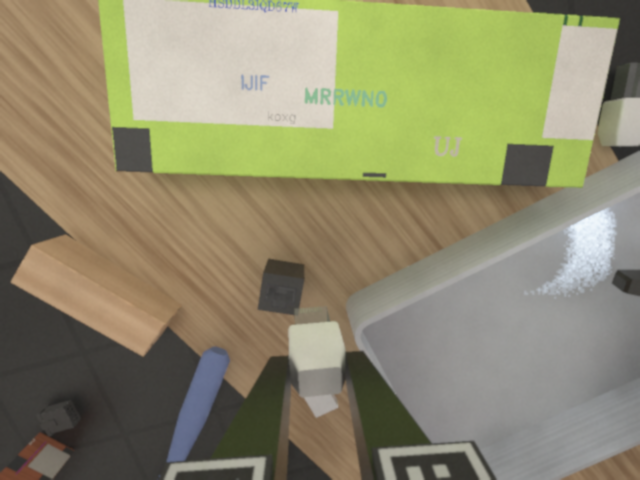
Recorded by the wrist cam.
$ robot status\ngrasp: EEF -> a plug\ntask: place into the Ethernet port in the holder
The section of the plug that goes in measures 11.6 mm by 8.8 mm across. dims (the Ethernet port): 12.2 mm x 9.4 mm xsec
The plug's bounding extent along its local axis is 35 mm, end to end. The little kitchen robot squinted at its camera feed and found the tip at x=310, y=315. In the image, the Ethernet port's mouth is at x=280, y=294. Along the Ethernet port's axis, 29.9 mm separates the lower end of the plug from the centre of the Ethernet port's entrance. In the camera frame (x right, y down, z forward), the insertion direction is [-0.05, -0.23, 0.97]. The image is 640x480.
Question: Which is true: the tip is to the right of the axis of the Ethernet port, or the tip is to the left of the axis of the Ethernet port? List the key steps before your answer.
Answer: Tip at x=310, y=315, Ethernet port at x=280, y=294
Gap along the axis ≈ 29.9 mm
Pushed straight in, it lands at x=309, y=285
Its miss has a component of 28.0 px to the right
Scale that way ≈ 2.23 px/mm
Offset = 28.0 / 2.23 = 12.6 mm
Answer: Right
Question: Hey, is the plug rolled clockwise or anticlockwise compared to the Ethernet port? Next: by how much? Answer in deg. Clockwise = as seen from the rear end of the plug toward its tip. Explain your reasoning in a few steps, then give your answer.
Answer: Across its tip, its midline runs from x=294, y=316 to x=326, y=313
Matched to the Ethernet port, that would run from x=294, y=313 to x=326, y=317
So it's rolled about 13° anticlockwise
Answer: 13° anticlockwise
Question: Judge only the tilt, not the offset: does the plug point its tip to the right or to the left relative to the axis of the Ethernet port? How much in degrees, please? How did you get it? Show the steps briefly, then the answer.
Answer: Tip at x=310, y=315
30 mm back along its center line: x=318, y=369
If it were straight, that would be at x=313, y=365
The difference has a component of 5.7 px to the right
At about 3.65 px/mm, that's 5.7 / 3.65 = 1.6 mm
Its rear end leans asin(1.6 / 30) = 3° that way, so its tip points to the left
Answer: 3° left
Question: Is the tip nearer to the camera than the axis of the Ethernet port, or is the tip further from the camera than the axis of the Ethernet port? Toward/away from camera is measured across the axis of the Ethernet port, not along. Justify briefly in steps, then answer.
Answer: Tip at x=310, y=315, Ethernet port at x=280, y=294
Gap along the axis ≈ 29.9 mm
Pushed straight in, it lands at x=309, y=285
Its miss has a component of 11.2 px nearer to the camera
Scale that way ≈ 2.09 px/mm
Offset = 11.2 / 2.09 = 5.4 mm
Answer: Nearer
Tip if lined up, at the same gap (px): x=275, y=327
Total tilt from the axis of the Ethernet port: 4°
